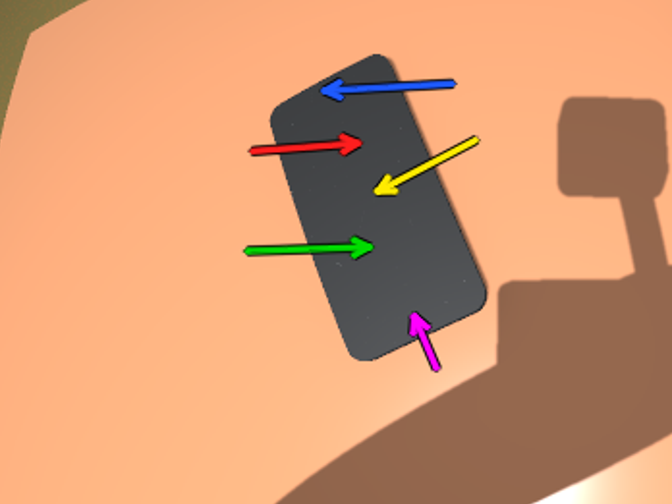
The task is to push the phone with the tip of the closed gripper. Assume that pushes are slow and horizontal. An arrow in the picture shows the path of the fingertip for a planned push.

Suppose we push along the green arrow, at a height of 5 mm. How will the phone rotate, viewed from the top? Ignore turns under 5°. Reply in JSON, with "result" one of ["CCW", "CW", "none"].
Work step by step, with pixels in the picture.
The push goes from (247, 251) to (369, 247).
In the picture, it goes mostly right.
The center of mass is at (367, 197).
The push's line passes below the center of mass.
Pushing right, below the center of mass, turns it counterclockwise.
Answer: {"result": "CCW"}
